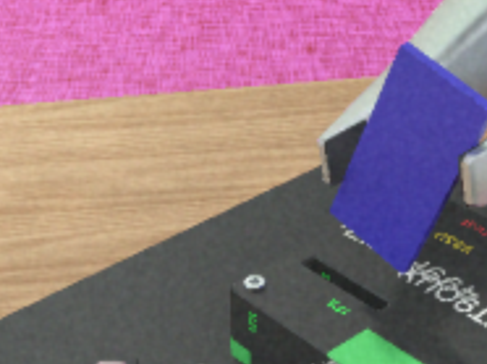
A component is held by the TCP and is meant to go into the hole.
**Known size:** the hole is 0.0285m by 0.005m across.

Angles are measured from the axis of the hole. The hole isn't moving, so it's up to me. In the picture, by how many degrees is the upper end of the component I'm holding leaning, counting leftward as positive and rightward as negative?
-15°
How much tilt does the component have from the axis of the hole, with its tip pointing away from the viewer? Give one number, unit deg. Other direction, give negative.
11
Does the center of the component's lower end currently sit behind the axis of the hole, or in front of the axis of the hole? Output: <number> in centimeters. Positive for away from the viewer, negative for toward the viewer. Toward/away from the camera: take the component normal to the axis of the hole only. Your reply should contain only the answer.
-0.34
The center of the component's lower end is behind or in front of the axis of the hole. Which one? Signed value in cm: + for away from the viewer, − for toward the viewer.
-0.34
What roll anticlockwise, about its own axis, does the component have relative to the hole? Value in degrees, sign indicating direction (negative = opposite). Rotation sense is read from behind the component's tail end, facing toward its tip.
4
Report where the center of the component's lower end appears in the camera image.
(368, 241)
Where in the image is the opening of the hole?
(345, 281)
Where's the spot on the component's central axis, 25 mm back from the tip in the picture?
(401, 173)
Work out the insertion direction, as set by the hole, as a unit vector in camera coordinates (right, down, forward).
[0.03, 0.80, 0.59]
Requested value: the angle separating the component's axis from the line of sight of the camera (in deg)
47
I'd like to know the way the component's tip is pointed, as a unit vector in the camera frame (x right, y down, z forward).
[-0.19, 0.64, 0.75]
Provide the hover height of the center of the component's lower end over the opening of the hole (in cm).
1.65
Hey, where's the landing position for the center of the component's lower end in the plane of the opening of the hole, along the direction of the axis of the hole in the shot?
(364, 290)
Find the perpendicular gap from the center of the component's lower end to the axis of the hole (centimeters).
0.63
